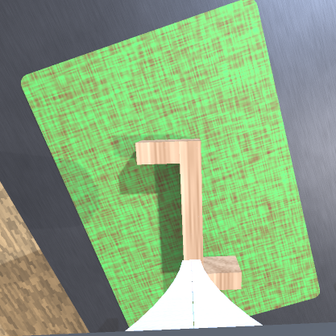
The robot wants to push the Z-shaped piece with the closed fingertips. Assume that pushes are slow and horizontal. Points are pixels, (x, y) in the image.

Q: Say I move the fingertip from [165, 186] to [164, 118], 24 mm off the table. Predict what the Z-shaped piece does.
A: It slides, and turns clockwise by about 5° (seen from above).
